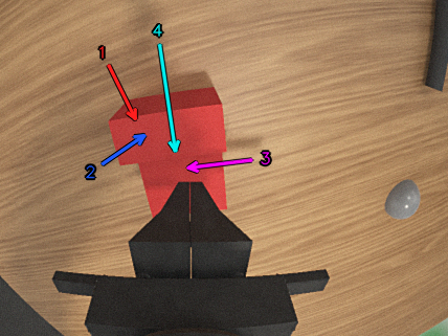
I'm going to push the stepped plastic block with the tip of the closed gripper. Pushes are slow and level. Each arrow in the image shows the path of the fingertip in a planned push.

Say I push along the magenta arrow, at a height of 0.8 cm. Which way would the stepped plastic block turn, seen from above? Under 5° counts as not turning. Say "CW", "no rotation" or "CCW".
CW
